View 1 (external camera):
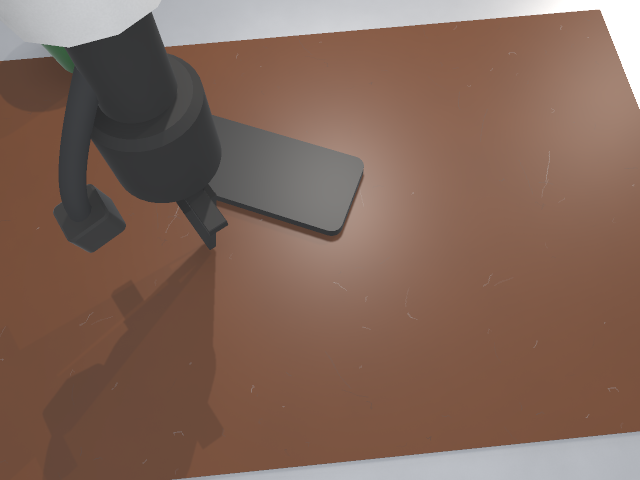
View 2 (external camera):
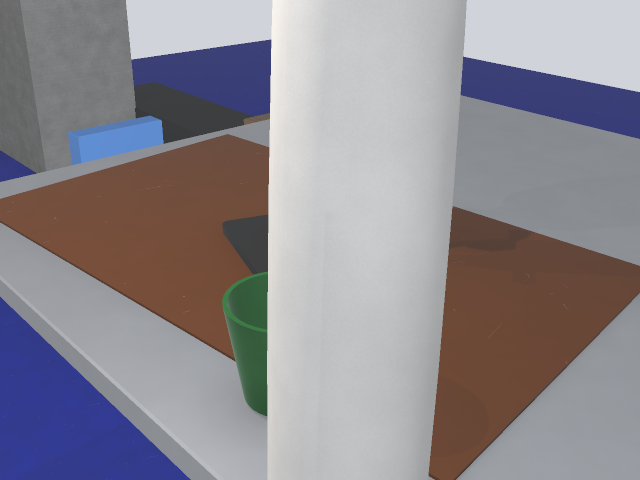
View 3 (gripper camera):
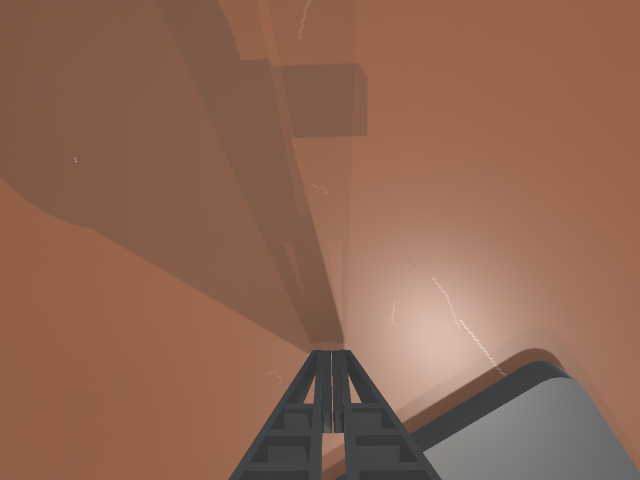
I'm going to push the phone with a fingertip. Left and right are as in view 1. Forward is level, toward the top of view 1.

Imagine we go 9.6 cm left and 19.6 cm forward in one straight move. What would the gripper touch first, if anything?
The phone
